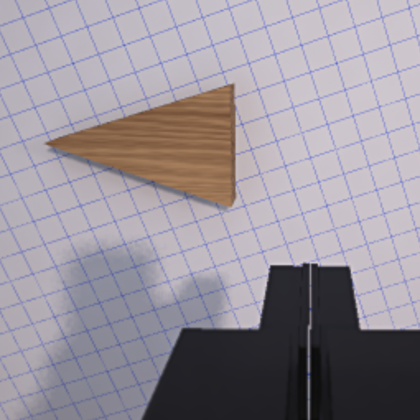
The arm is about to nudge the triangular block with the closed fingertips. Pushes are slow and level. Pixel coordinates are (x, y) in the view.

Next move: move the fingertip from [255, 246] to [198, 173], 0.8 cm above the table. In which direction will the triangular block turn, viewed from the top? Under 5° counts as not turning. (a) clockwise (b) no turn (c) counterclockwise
c
